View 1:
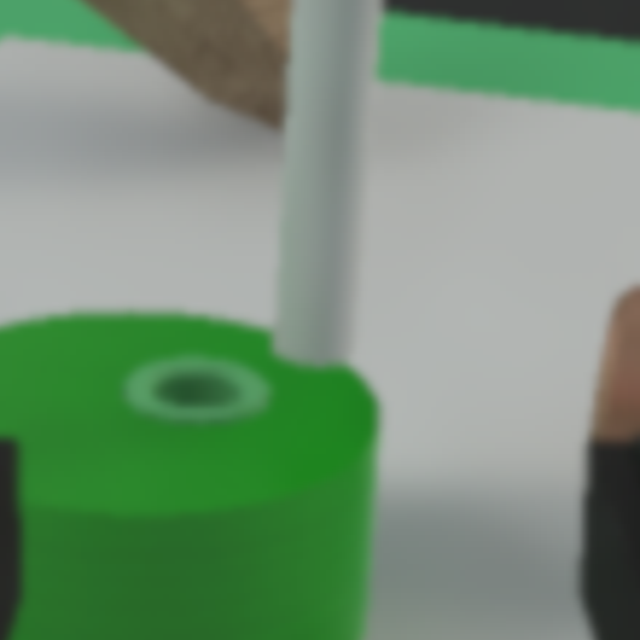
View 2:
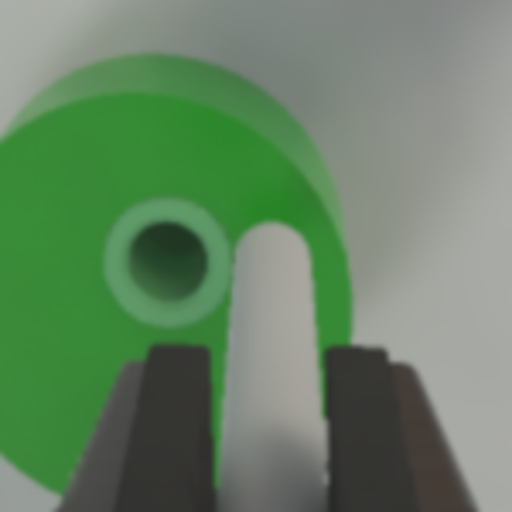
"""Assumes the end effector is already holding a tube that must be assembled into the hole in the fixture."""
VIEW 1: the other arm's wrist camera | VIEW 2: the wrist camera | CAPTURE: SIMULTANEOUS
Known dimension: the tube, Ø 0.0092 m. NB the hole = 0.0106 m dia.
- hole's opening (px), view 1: (197, 386)
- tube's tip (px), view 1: (314, 348)
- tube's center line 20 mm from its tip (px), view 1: (325, 178)
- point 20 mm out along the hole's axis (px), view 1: (203, 221)
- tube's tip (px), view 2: (272, 260)
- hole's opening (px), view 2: (167, 263)
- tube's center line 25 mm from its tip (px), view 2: (272, 337)
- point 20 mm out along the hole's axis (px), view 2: (154, 320)
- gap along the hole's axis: 7.4 mm
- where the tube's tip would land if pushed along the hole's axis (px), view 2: (272, 241)
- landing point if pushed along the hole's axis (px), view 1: (311, 409)
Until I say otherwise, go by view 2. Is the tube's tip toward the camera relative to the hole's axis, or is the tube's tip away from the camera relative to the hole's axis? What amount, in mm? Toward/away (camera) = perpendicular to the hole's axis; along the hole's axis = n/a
5.1 mm toward
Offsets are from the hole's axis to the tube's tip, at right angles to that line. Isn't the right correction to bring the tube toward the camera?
No
